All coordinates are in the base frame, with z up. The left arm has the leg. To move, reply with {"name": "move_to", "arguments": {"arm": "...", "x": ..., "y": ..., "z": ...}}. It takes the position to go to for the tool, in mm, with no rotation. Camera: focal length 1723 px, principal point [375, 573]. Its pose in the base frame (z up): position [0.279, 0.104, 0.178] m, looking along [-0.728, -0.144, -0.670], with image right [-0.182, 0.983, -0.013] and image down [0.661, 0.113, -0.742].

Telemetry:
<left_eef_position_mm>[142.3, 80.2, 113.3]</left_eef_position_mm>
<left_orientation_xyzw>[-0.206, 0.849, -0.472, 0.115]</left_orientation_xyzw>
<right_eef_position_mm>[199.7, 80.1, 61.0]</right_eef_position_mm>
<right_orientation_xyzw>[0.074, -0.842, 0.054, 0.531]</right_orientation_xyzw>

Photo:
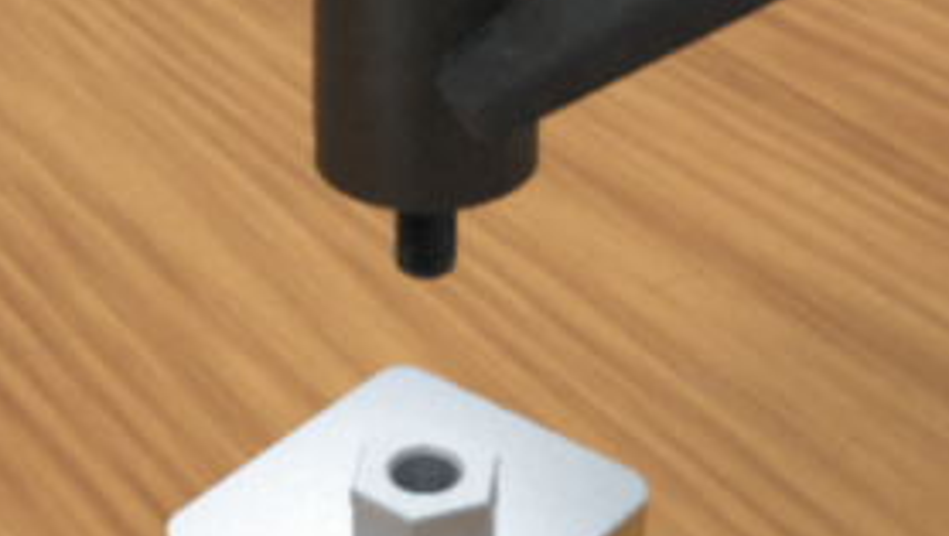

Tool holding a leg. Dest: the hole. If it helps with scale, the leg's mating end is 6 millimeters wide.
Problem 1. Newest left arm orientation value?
[-0.206, 0.849, -0.472, 0.115]

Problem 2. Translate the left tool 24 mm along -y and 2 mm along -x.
{"name": "move_to", "arguments": {"arm": "left", "x": 140.3, "y": 56.2, "z": 113.3}}
